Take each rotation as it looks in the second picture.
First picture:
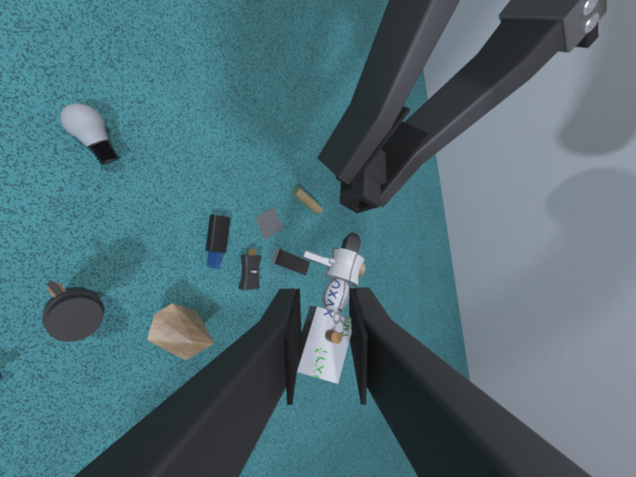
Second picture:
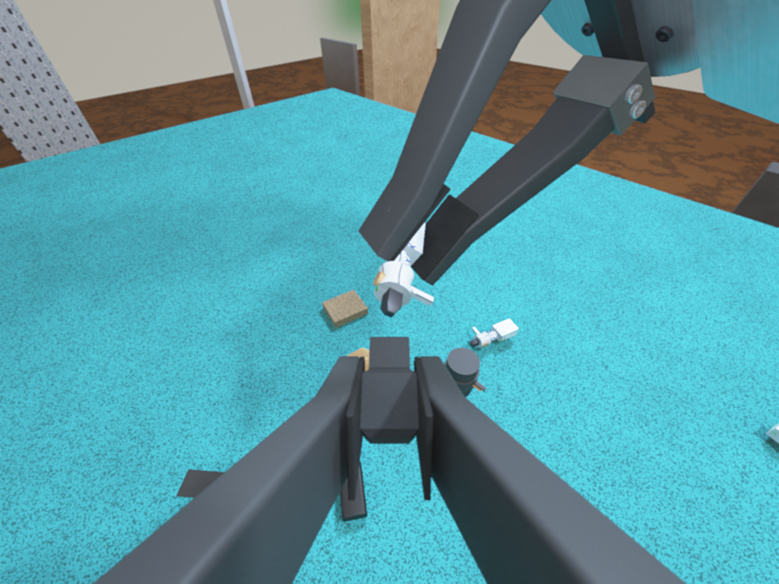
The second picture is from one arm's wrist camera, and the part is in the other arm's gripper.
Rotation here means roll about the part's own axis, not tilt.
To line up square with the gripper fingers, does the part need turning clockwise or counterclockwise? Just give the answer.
Clockwise

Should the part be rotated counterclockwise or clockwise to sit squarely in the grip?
Clockwise
